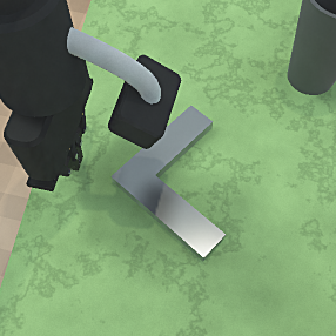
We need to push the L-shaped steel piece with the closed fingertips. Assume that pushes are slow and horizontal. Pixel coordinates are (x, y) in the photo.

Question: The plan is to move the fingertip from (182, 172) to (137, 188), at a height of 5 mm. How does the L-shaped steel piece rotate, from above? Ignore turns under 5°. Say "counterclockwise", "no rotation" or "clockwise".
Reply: no rotation
